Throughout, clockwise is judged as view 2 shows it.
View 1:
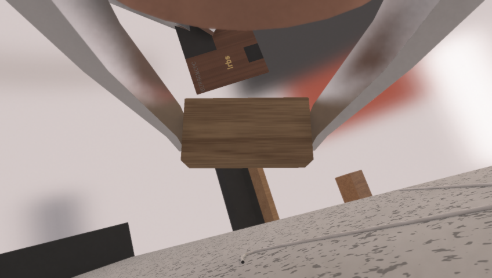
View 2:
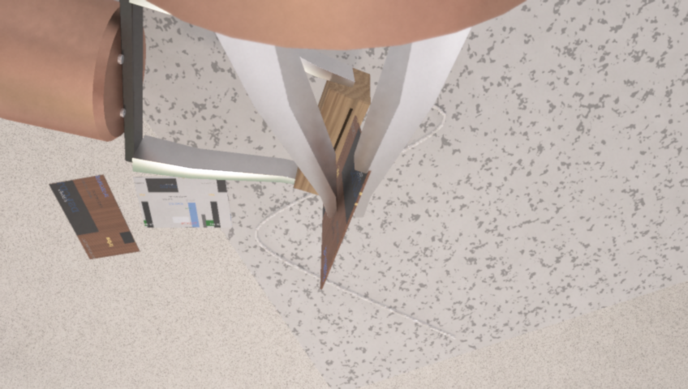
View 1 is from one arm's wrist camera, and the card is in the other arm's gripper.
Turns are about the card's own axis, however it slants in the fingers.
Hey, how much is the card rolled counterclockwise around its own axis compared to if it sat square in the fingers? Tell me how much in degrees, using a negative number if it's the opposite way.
-21
